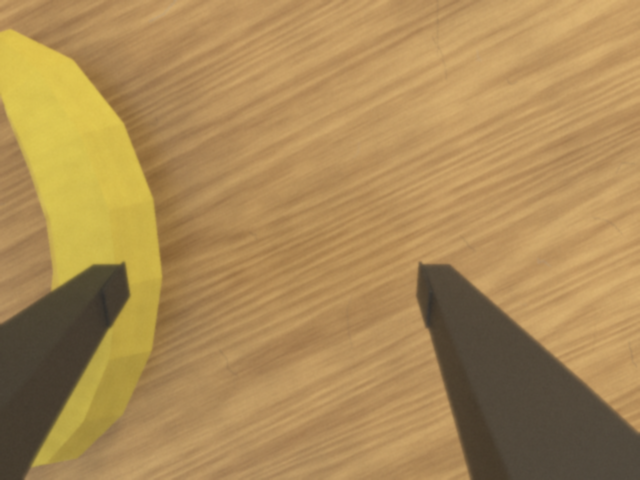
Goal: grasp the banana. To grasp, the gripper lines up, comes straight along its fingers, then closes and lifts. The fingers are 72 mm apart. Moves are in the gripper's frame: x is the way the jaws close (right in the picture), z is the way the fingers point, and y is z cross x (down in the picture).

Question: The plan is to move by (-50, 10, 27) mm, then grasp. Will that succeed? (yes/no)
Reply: yes
